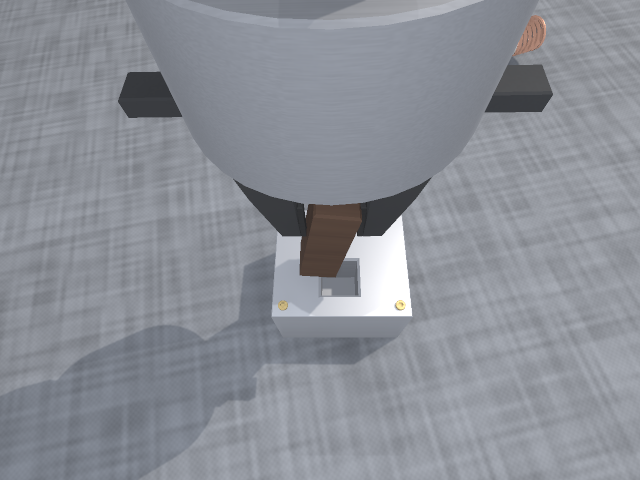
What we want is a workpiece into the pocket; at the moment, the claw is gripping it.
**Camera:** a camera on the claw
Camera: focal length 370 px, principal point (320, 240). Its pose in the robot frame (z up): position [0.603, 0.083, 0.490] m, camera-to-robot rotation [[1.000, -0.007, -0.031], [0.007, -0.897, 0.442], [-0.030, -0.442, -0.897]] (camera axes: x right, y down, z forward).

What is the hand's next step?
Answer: Tilt the workpiece's upper end 10 degrees to the left, pivoting on its bottom. Shift the workpiece 10.6 mm to the right and 4.9 mm nearer to the camera. Then guide it straight in.
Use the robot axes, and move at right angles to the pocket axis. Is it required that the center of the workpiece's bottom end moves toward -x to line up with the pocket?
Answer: No
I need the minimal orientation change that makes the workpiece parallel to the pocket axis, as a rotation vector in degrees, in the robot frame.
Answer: [1, -10, 0]
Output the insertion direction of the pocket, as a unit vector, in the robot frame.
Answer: [0.00, 0.00, -1.00]
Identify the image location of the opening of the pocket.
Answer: (339, 277)
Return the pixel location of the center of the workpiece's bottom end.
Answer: (317, 260)
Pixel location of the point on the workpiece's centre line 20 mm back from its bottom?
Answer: (323, 242)
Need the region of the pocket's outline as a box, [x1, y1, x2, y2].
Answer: [320, 260, 358, 294]
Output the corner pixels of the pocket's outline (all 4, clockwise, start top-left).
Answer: (321, 260), (357, 260), (358, 294), (320, 294)
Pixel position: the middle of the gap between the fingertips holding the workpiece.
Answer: (331, 232)
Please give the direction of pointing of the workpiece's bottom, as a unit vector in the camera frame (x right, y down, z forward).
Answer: [-0.14, 0.46, 0.88]
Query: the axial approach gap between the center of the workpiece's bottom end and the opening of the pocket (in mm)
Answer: 9.9
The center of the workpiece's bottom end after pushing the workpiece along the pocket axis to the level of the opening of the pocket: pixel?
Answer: (318, 268)
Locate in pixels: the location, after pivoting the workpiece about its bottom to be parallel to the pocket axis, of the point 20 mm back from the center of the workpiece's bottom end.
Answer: (315, 242)
